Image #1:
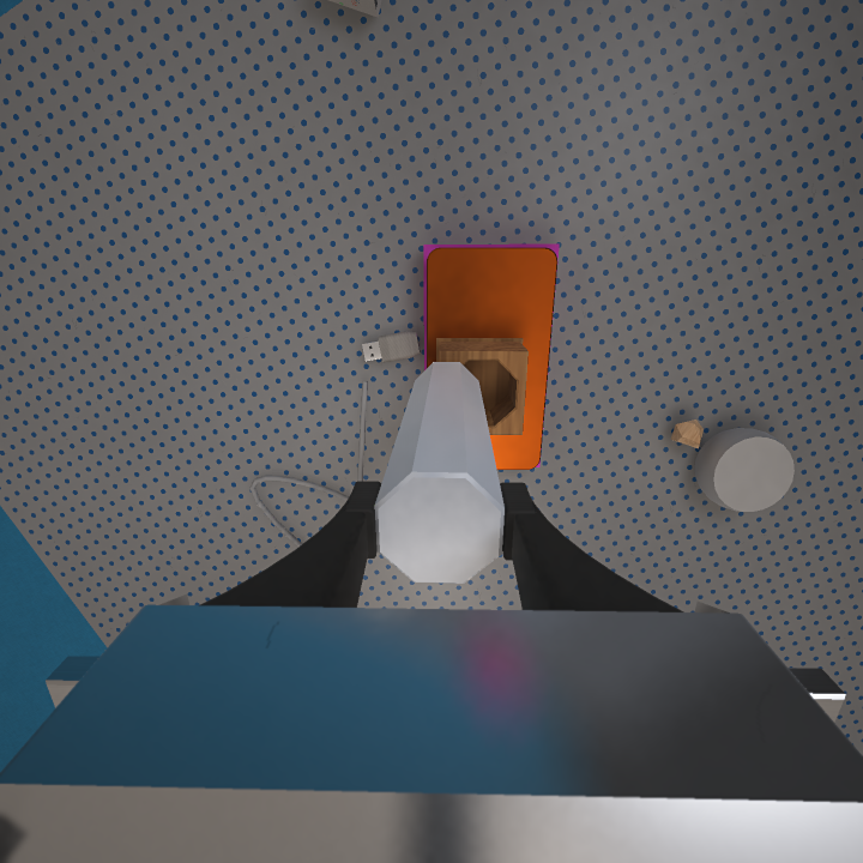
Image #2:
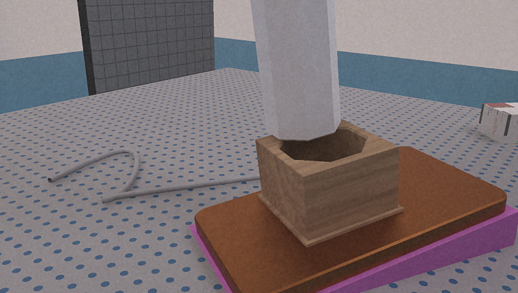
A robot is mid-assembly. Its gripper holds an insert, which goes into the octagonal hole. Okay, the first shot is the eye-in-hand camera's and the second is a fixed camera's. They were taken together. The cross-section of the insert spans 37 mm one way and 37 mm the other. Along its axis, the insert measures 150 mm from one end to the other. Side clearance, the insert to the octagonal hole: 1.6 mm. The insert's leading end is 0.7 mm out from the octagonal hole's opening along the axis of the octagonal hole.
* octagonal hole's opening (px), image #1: (482, 394)
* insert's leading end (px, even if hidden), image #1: (446, 392)
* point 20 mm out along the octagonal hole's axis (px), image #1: (484, 404)
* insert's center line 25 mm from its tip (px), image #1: (446, 405)
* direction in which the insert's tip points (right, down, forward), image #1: [0.05, -0.35, 0.94]
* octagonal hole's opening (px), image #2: (322, 142)
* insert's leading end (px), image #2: (303, 128)
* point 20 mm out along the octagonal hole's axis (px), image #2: (320, 103)
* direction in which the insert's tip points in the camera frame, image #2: [0.12, 0.92, 0.38]
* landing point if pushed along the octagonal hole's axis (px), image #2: (303, 129)
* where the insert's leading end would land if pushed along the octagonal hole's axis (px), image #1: (446, 392)
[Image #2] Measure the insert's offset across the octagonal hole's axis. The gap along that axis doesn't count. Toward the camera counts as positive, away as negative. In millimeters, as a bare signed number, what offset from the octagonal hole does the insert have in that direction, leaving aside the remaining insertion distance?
-19
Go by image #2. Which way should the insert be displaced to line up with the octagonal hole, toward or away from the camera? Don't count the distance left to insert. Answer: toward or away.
toward
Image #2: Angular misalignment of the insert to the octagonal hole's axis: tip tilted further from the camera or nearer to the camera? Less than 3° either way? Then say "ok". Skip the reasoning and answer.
ok
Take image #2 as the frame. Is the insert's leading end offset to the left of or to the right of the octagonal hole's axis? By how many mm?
9 mm left
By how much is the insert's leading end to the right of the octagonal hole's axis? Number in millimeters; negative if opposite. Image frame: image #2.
-9
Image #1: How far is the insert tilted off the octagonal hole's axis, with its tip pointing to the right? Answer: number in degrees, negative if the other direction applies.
1
